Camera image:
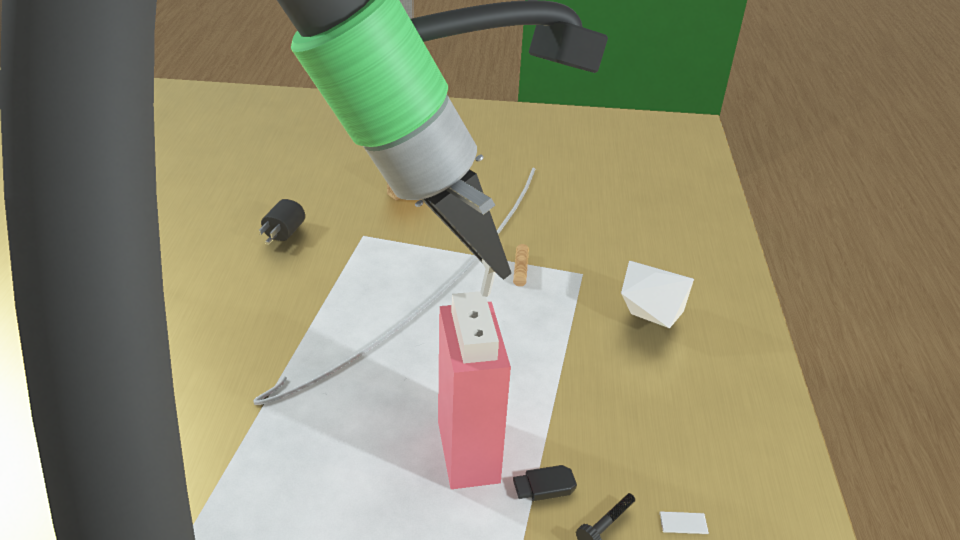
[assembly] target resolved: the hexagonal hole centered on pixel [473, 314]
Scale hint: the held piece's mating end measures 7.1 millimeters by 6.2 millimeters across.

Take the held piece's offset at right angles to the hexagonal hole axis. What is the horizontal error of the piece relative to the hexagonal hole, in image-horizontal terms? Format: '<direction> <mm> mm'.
right 7 mm
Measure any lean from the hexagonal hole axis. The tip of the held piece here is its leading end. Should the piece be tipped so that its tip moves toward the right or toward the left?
Its tip should move toward the right.
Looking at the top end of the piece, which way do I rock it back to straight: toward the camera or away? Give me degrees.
Away from the camera, 20.5°
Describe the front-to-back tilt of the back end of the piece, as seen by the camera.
Leaning toward the camera
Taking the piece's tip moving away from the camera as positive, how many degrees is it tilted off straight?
20.5°
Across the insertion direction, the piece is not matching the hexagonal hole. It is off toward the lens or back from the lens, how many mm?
Back from the lens, 12 mm.
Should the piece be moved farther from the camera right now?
No
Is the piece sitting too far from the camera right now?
Yes
